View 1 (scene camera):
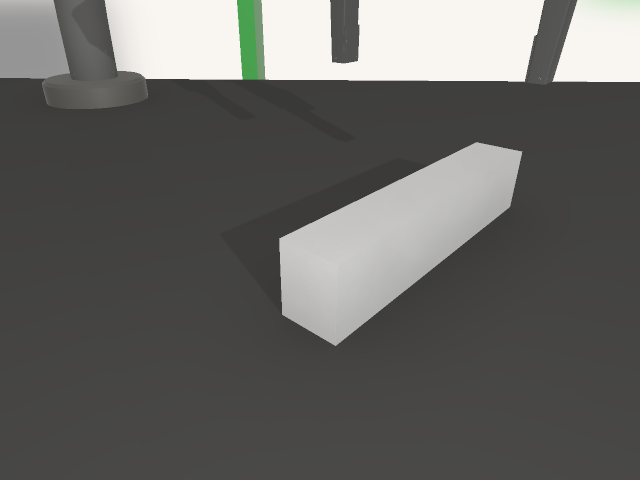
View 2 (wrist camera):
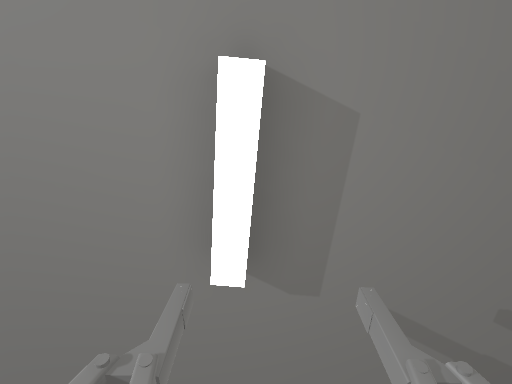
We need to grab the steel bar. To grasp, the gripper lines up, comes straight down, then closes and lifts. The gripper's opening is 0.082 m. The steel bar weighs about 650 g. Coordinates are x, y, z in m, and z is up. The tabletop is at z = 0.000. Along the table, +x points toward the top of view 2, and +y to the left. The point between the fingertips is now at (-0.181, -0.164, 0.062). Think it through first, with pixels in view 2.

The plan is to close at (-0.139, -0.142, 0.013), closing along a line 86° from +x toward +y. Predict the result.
Open fingertips: (168, 177) and (302, 187)
Their height above the table: 0.013 m
Way in: clear.
The fingers overlap it by 0.015 m from their tips.
Width at the pads: 0.022 m
Once gripped, the pads press on it head-on.
Weight: about 650 g
Center of mass: (235, 182), 0.001 m horizontally from the middle of where it's gripped
The pads can hold that.
Answer: It's held firmly, and lifts cleanly.
